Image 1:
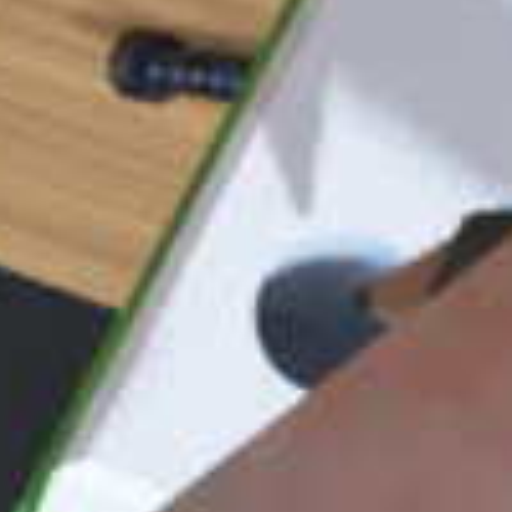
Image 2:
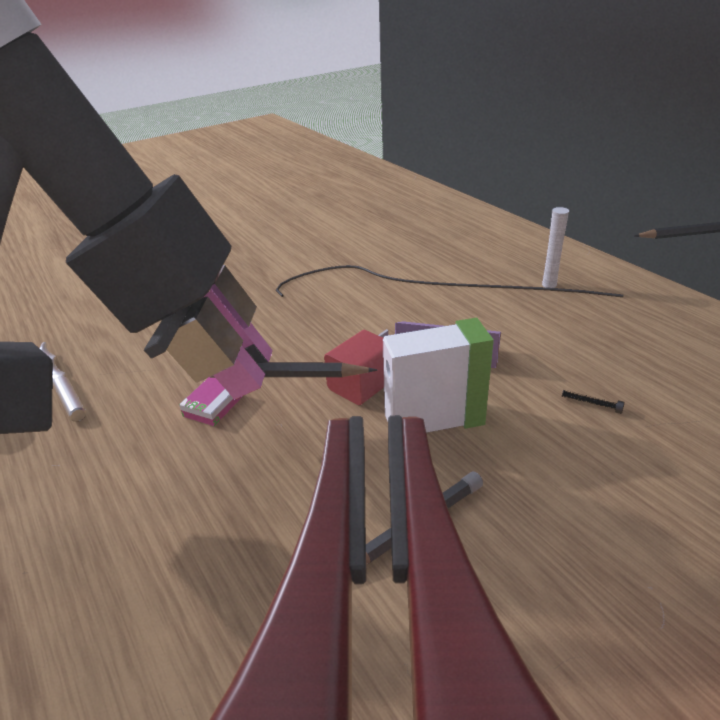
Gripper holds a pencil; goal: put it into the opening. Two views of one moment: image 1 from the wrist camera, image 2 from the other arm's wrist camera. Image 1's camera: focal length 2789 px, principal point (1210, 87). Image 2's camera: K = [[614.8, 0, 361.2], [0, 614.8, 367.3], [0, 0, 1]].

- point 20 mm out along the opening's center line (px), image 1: (393, 257)
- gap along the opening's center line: 6.3 mm

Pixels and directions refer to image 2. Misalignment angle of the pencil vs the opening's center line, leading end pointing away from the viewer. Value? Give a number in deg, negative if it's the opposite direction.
-13
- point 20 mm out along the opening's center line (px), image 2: (353, 374)
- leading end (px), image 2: (377, 370)
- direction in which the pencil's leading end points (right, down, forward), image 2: [1.00, 0.00, -0.08]
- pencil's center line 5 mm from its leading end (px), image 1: (395, 298)
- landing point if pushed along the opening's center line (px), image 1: (345, 317)
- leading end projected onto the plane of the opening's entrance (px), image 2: (388, 368)
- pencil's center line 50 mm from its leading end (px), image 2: (288, 369)
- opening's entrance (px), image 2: (388, 368)

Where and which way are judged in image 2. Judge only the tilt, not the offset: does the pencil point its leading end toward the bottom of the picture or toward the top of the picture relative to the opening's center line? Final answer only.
down

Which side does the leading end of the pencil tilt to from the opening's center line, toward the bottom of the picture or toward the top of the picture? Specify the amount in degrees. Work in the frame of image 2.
down, 10°
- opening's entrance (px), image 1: (343, 314)
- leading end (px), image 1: (359, 300)

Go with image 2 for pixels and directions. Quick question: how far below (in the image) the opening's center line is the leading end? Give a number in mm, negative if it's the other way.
-0.2
